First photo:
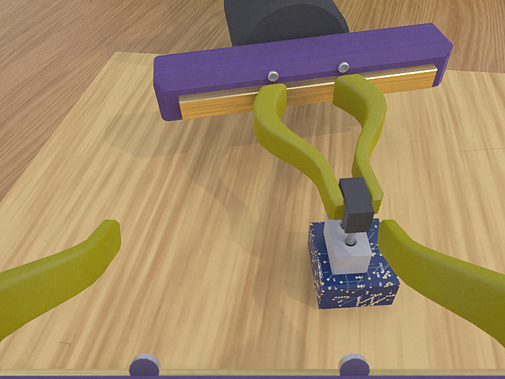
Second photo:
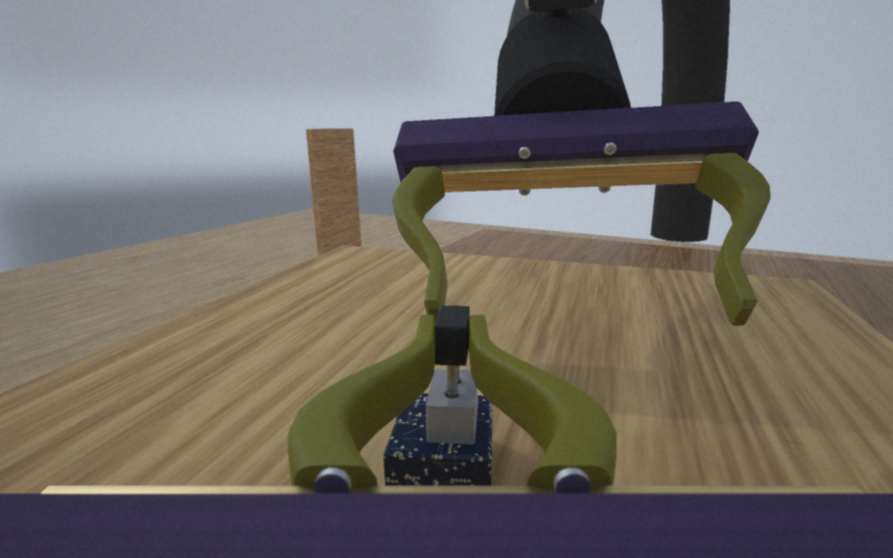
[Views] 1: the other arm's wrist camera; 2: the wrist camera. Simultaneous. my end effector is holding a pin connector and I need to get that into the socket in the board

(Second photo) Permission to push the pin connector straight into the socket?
Yes. It's lined up and straight, so slide it straight in.

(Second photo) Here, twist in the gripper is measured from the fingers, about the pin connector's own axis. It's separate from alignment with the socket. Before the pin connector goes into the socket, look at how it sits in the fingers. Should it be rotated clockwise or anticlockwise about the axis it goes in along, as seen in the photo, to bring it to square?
It should be rotated anticlockwise.
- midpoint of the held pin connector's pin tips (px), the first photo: [348, 233]
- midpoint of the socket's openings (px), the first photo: [348, 233]
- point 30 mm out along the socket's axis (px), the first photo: [359, 181]
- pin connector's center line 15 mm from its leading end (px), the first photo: [353, 209]
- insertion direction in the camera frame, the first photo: [0.04, 0.68, 0.73]
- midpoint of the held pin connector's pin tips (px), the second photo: [453, 386]
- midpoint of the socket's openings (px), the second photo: [453, 386]
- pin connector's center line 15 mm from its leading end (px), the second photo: [453, 341]
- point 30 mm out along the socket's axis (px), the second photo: [452, 295]
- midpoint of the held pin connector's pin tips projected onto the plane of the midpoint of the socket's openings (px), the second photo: [453, 386]
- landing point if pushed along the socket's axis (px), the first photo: [348, 233]

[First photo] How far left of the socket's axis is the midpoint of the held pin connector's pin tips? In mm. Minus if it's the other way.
0
